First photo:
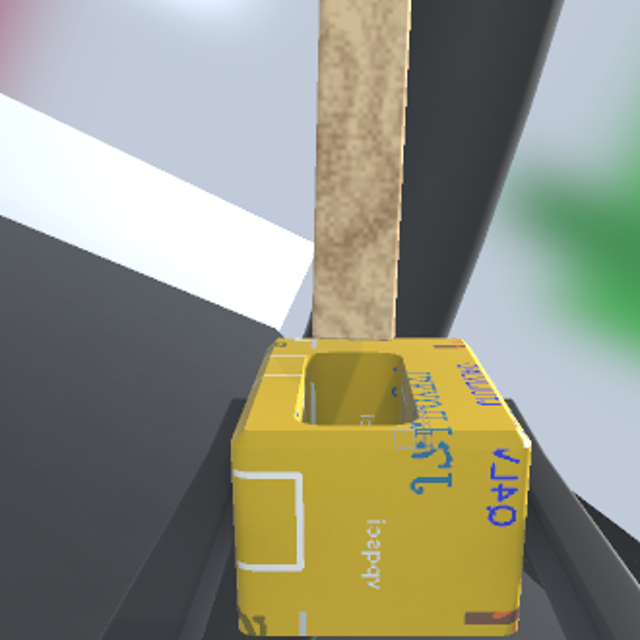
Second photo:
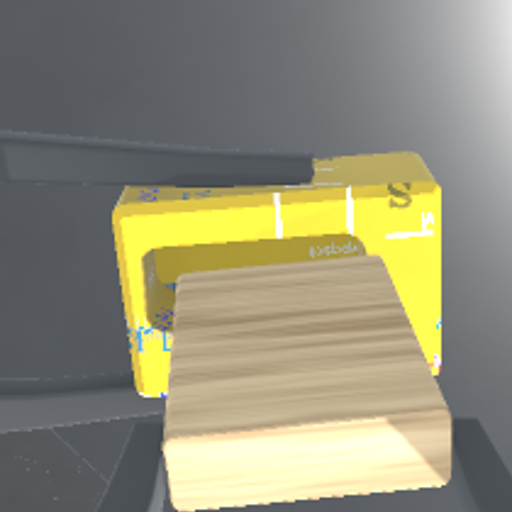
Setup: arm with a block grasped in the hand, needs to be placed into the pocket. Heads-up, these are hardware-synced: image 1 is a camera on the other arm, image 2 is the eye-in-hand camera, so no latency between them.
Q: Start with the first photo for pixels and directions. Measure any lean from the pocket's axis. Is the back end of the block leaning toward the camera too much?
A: No

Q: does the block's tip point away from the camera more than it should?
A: no

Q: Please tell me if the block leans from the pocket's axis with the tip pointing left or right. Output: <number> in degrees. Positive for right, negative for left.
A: -2

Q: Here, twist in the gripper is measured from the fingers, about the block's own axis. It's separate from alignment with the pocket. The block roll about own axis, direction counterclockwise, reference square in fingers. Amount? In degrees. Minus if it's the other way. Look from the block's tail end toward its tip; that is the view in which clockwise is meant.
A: 4

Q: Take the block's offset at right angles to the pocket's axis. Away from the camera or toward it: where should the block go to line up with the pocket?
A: Toward it

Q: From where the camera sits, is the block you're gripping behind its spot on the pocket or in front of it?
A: Behind
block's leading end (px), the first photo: (350, 319)
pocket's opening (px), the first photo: (354, 383)
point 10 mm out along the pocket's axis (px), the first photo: (355, 333)
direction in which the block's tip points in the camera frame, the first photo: [-0.03, 0.96, 0.28]
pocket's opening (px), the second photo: (254, 283)
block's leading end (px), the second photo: (281, 293)
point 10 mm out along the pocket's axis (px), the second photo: (253, 297)
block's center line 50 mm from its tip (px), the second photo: (296, 385)
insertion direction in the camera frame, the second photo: [0.00, -0.45, 0.89]
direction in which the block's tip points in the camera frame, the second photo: [-0.04, -0.48, 0.88]
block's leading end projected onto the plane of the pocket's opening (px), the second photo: (281, 278)
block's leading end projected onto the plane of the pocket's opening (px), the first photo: (350, 375)

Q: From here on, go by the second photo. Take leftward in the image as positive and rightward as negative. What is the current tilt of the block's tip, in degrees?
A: 2°

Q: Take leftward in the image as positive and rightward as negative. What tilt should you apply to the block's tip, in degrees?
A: -2°
